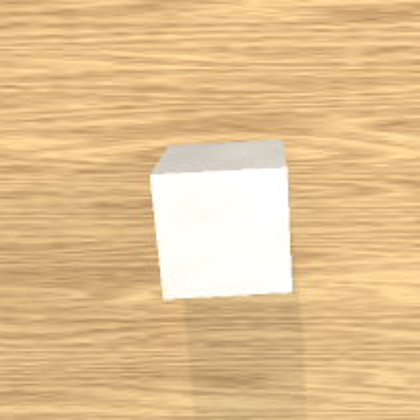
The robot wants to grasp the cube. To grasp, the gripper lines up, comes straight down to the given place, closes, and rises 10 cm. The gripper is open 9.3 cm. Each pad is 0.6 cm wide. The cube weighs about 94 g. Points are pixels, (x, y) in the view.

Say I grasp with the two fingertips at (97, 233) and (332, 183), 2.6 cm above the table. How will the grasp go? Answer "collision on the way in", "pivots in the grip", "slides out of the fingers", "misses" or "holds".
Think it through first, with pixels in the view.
Way in: clear.
The fingers overlap it by 2.1 cm from their tips.
Width at the pads: 4.7 cm
Once gripped, the pads press on it about 5° from head-on.
Weight: about 94 g
Center of mass: (226, 214), 0.4 cm horizontally from the middle of where it's gripped
The pads can hold that.
Answer: holds
